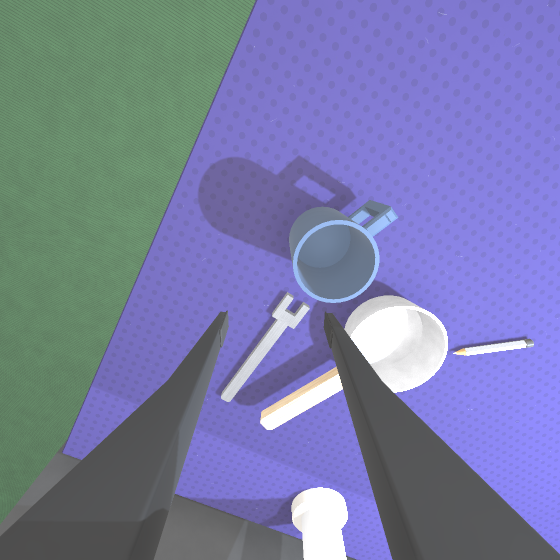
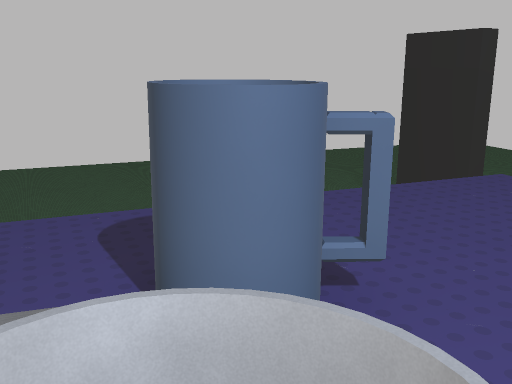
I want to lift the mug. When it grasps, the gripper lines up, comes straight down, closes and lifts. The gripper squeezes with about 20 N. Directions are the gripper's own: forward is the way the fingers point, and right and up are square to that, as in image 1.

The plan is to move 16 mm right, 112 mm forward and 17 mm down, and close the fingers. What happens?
It's held firmly, and lifts cleanly.
